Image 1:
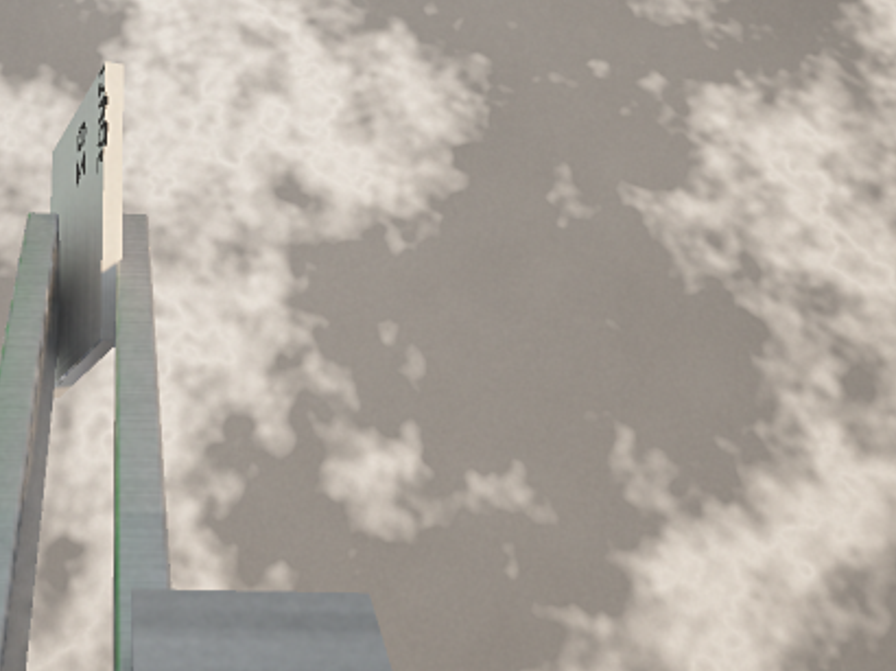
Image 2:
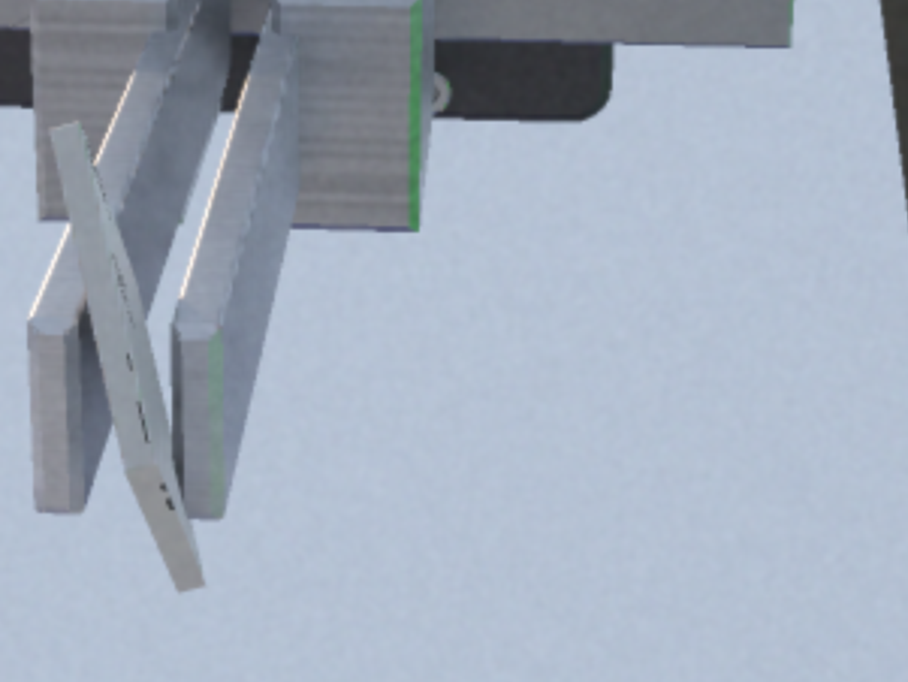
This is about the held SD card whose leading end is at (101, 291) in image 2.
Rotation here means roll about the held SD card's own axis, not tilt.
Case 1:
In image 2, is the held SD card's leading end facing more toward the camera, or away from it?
Toward
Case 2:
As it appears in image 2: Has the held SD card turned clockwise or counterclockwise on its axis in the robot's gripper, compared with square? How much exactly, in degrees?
17° counterclockwise
